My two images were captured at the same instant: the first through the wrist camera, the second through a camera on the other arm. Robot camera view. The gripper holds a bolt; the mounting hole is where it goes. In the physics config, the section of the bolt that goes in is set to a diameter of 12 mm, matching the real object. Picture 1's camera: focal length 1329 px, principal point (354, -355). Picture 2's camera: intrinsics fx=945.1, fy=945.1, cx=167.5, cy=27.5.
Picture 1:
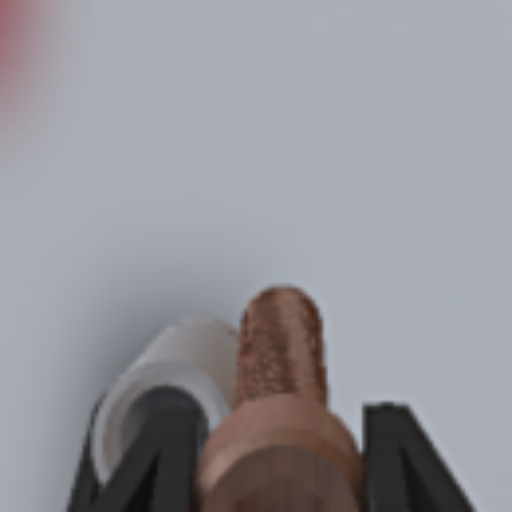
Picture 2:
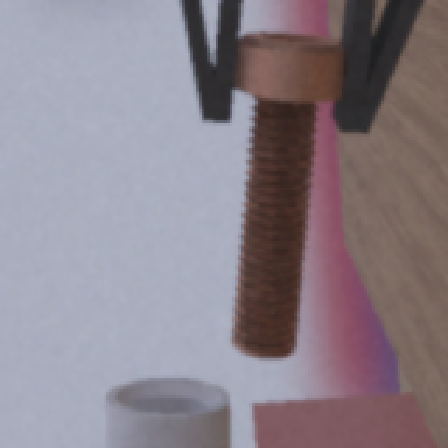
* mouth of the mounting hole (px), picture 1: (162, 439)
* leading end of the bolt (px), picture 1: (281, 326)
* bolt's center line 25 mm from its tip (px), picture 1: (280, 401)
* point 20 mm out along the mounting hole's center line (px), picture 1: (137, 478)
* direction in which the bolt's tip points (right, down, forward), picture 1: [-0.05, 0.13, 0.99]
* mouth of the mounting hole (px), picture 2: (168, 396)
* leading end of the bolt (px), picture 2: (263, 345)
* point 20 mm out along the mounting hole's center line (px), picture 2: (168, 270)
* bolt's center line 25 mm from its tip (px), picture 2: (275, 209)
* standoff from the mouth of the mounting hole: 4.0 mm
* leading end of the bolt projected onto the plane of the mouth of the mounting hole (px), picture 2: (263, 369)
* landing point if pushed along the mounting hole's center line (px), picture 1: (283, 321)
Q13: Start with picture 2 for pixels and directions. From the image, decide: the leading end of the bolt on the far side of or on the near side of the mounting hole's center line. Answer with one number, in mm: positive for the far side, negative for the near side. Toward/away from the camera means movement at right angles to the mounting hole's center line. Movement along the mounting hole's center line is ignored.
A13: +15.9
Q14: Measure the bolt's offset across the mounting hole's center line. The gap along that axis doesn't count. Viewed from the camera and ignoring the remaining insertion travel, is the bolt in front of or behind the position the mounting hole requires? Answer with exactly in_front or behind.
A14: behind
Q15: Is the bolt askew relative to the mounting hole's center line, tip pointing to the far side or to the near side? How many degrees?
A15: 11 deg to the far side
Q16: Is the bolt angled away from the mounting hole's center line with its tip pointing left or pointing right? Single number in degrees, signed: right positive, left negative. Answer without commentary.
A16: -5
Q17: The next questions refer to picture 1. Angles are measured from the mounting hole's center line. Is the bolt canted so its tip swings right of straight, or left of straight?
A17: Left
